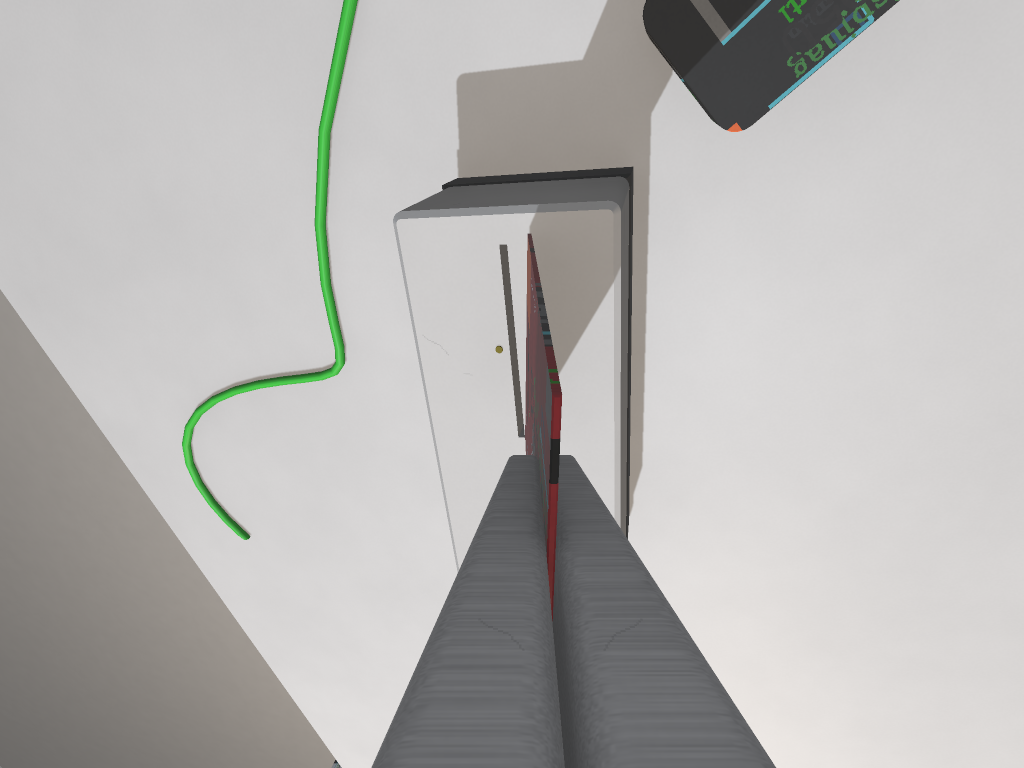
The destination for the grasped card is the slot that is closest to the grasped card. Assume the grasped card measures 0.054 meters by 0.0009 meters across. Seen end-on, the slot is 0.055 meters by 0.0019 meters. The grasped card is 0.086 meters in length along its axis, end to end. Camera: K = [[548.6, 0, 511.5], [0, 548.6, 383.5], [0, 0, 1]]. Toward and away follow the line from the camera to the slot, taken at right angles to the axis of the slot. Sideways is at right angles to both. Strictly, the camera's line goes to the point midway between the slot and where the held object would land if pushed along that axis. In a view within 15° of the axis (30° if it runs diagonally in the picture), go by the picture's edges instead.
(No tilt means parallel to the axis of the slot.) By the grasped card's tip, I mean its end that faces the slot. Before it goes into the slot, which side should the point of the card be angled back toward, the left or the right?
It should be angled back toward the right.
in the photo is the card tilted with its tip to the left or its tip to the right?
left
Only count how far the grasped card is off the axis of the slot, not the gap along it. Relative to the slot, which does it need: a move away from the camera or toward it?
away
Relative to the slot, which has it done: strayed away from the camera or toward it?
toward
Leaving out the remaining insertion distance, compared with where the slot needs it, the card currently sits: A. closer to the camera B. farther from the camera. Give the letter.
A
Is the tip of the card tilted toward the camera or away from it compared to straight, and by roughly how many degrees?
Away from the camera, 9°
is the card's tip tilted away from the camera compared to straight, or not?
yes
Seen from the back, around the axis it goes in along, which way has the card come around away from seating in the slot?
Clockwise
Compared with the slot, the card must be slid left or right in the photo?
Left
